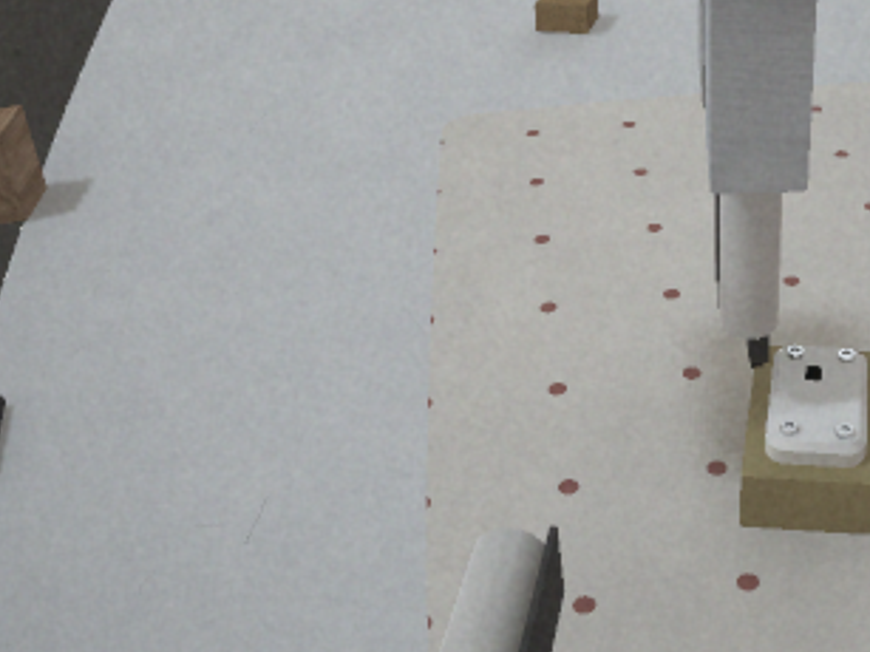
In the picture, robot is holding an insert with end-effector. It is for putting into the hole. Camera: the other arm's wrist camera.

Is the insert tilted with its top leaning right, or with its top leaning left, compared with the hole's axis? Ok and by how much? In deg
Hard to tell from this view: somewhere between 4.0 degrees left and 24.0 degrees right. I'd look again from closer, or from another side.
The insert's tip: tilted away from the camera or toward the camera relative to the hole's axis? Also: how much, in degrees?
Can't tell exactly from this view: somewhere between 16.0 degrees toward and 26.0 degrees away. A closer look or another angle would help.
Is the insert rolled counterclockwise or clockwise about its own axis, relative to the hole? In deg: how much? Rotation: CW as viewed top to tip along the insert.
Hard to tell from this view: probably between 2.0 degrees counterclockwise and 54.0 degrees counterclockwise. I'd look again from closer, or from another side.
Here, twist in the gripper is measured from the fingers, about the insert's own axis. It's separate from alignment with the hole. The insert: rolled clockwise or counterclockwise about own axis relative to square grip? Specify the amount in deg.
Hard to tell from this view: somewhere between 38.0 degrees clockwise and 14.0 degrees counterclockwise. A closer look or another angle would help.
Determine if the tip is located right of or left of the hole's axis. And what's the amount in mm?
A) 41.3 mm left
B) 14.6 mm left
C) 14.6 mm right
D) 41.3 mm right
B
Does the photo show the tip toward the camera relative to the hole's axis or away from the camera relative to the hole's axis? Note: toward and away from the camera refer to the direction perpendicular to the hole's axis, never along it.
Away
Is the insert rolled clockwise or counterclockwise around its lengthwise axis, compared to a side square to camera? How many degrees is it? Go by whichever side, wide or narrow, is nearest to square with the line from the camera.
Can't tell exactly from this view: somewhere between 30.0 degrees clockwise and 22.0 degrees counterclockwise. I'd look again from closer, or from another side.
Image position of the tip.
(756, 361)
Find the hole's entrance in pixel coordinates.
(813, 373)
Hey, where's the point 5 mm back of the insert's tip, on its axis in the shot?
(757, 346)
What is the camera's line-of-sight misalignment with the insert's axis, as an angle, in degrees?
50.2
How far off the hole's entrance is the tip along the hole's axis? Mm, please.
0.7 mm
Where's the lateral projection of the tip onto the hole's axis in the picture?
(813, 371)
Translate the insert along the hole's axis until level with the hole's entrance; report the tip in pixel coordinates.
(756, 363)
